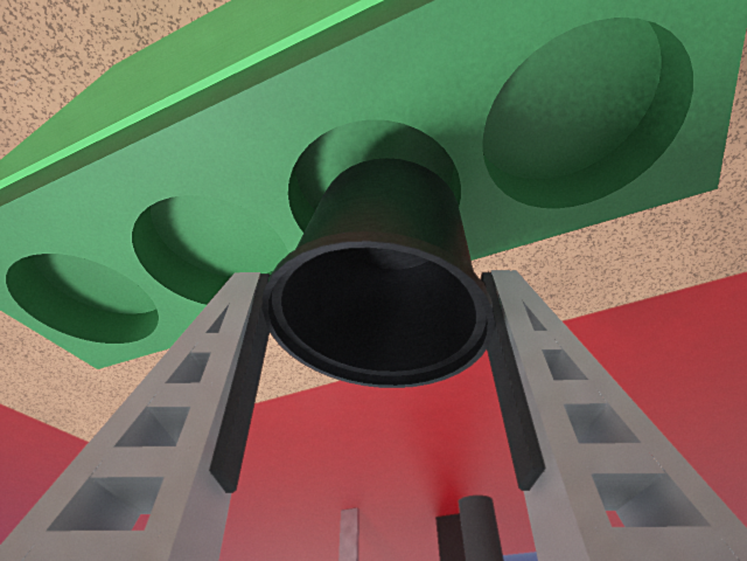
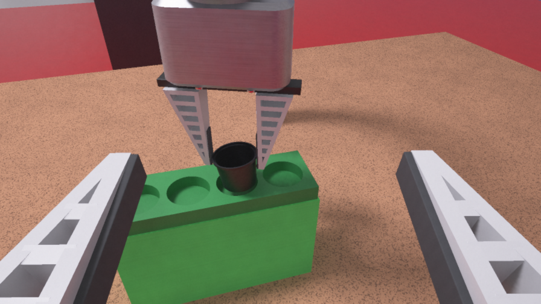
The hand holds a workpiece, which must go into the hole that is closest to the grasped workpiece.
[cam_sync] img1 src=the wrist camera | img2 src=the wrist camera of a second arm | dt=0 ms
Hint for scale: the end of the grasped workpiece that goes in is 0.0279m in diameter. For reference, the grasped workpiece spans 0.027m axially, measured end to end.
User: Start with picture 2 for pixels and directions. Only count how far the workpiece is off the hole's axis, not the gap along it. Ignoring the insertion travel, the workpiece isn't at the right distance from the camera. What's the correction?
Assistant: Move it farther from the camera.
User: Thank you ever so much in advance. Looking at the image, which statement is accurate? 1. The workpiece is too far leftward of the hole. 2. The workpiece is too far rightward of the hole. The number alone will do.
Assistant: 2
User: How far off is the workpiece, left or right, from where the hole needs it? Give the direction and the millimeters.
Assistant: 2 mm right
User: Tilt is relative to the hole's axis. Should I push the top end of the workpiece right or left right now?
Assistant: Right
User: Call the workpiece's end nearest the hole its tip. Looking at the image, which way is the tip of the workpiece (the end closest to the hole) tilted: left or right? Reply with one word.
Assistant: right
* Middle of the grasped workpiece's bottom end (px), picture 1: [389, 220]
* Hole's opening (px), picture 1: [374, 202]
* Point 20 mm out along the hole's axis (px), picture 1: [375, 272]
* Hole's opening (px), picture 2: [237, 181]
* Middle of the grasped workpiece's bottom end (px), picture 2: [239, 181]
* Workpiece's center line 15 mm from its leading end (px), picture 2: [236, 166]
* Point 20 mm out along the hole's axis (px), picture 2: [235, 162]
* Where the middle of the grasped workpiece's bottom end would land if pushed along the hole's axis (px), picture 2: [240, 183]
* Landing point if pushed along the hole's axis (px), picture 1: [389, 211]
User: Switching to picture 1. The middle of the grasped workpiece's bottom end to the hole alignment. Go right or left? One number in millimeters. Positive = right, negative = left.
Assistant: -3
